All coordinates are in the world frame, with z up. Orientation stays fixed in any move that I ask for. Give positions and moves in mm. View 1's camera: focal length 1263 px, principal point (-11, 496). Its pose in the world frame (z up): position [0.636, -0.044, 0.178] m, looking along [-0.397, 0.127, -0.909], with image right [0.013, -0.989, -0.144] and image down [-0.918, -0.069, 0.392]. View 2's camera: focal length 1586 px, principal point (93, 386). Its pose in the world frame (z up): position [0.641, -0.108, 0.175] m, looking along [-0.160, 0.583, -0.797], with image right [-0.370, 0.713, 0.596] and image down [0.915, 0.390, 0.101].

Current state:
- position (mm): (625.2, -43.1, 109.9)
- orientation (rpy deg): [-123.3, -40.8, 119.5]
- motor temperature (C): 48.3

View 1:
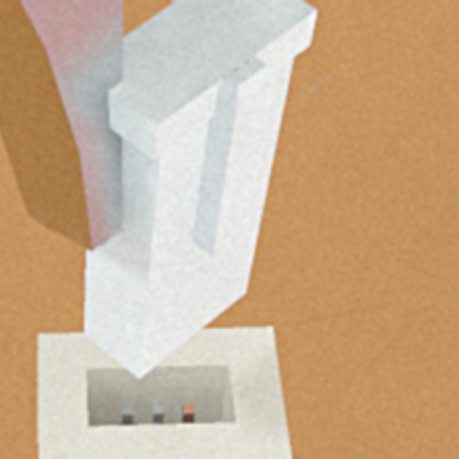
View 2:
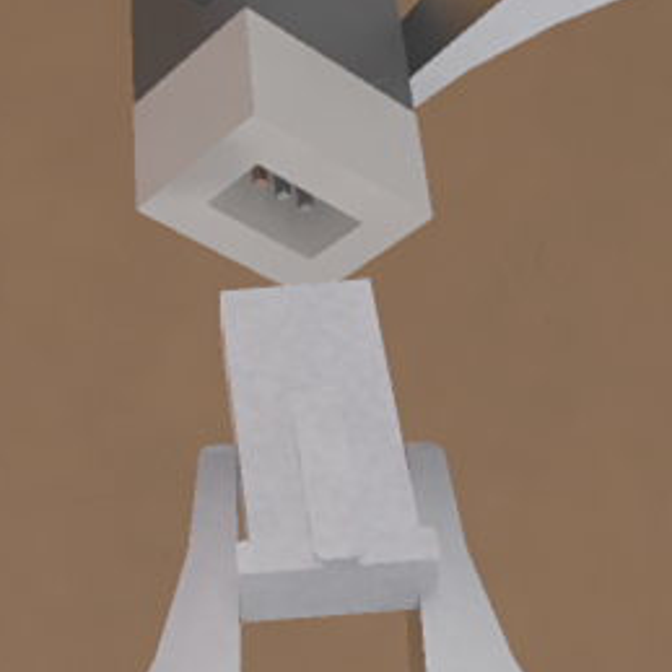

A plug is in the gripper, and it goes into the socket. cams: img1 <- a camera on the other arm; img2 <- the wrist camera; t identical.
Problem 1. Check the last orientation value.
[-123.3, -40.8, 119.5]

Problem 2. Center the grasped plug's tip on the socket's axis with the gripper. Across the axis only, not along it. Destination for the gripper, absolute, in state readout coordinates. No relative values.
(625.2, -43.1, 109.9)
